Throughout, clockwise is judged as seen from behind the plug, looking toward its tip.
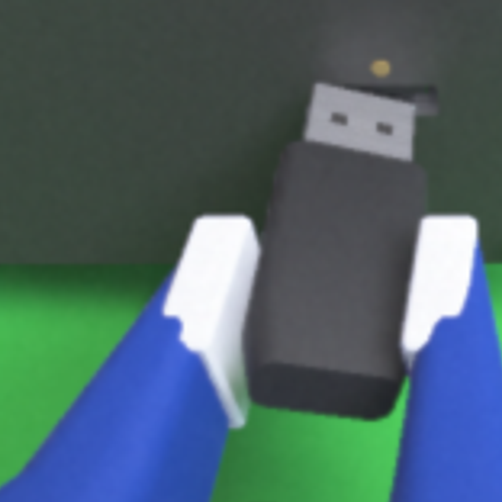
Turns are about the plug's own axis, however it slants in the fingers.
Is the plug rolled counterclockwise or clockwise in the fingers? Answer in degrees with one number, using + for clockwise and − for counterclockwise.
21.3
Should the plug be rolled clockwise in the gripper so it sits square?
no
